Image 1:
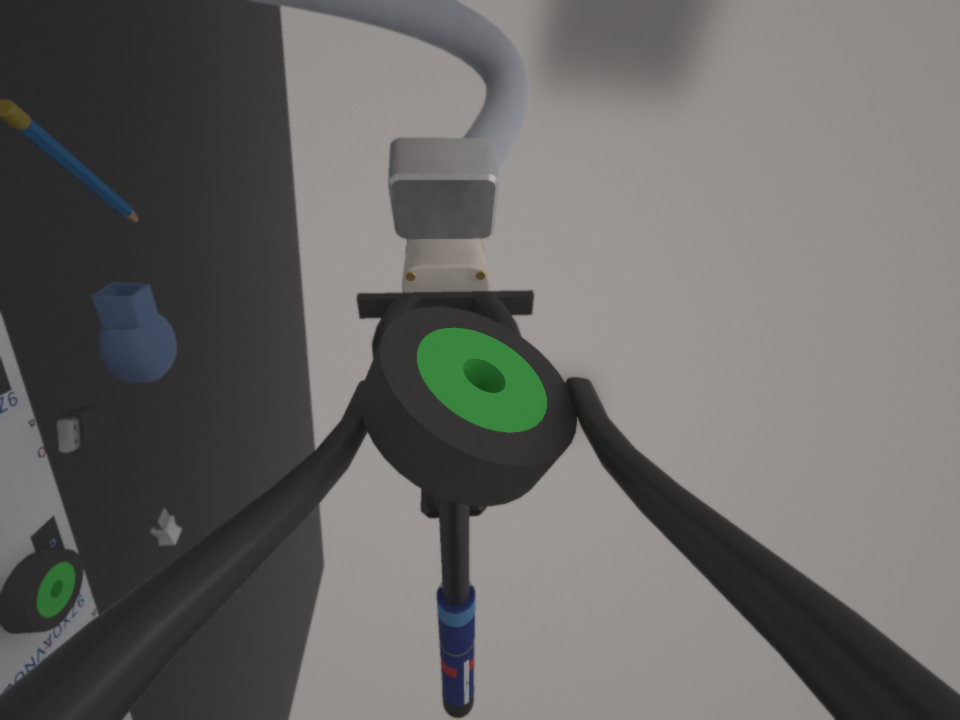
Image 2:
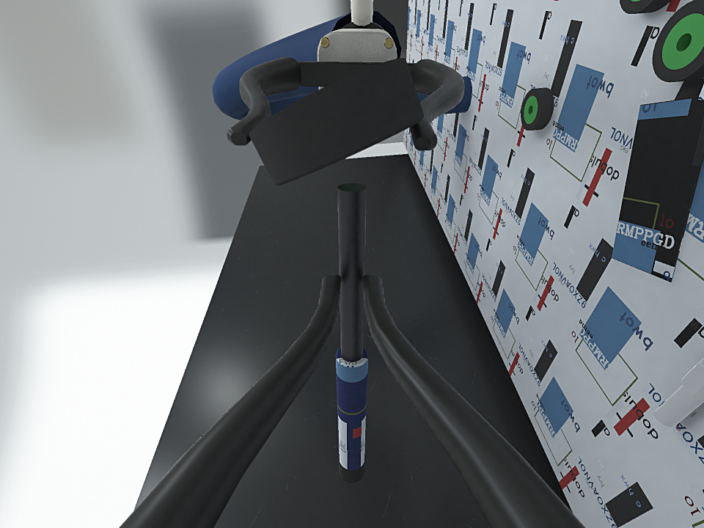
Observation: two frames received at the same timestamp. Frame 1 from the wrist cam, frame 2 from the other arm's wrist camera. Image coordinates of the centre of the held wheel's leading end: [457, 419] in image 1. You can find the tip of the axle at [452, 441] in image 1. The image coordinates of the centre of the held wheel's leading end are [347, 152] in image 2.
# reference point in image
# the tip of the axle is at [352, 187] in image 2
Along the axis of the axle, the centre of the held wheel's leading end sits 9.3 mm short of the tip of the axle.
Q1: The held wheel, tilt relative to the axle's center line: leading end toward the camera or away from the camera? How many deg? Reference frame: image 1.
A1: Away, 7°
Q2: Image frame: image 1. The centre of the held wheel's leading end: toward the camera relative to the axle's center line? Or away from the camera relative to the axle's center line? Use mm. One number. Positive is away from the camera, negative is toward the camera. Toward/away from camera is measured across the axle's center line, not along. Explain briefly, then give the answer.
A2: Image 1: leading end at [457, 419], axle at [452, 441]
Image 2: leading end at [347, 152], axle at [352, 187]
Let g be the gap along the axis, d the offset away from image 1's camera, and s the offset to the right in image 1
s ≈ 1.2 mm
In image 1 it looks 5.1 mm out along the axis: 0.74 g + 0.68 d = 5.1
In image 2 it looks 9.6 mm out along the axis: 0.96 g - 0.28 d + 0.01 s = 9.6
Solving: g = 9.2 mm, d = -2.6 mm
Answer: -2.6
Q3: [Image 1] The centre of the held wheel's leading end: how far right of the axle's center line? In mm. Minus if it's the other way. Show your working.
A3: Leading end at [457, 419], axle at [452, 441]
Gap along the axis ≈ 9.3 mm
Pushed straight on, it lands at [457, 448]
Its miss has a component of 5.0 px right
Scale that way ≈ 4.1 px/mm
Offset = 5.0 / 4.1 = 1.2 mm
Answer: 1.2
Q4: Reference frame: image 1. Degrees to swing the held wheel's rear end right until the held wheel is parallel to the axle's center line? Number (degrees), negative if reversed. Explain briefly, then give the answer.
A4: Leading end at [457, 419]
10 mm back along its center line: [475, 390]
If it were straight, that would be at [456, 383]
The difference has a component of 18.3 px right
At about 4.57 px/mm, that's 18.3 / 4.57 = 4.0 mm
Its rear end leans asin(4.0 / 10) = 24° that way, so its leading end points left
Answer: -24
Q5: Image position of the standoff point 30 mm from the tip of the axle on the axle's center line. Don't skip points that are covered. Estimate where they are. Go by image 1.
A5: [450, 335]
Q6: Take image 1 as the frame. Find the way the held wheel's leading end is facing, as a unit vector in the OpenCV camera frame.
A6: [-0.42, 0.71, 0.57]
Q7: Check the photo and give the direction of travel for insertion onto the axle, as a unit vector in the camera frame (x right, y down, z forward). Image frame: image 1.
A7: [-0.02, 0.84, 0.54]
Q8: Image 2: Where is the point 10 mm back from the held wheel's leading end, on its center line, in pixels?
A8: [333, 117]
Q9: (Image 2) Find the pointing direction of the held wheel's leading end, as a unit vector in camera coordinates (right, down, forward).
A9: [0.40, 0.86, 0.33]
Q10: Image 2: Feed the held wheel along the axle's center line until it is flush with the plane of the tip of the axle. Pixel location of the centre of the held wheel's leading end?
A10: [348, 184]
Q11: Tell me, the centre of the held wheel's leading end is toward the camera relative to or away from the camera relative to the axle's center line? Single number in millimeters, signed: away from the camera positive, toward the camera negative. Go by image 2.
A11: 2.5
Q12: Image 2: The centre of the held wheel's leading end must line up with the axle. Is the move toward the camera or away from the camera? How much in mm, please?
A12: Toward, 2.5 mm
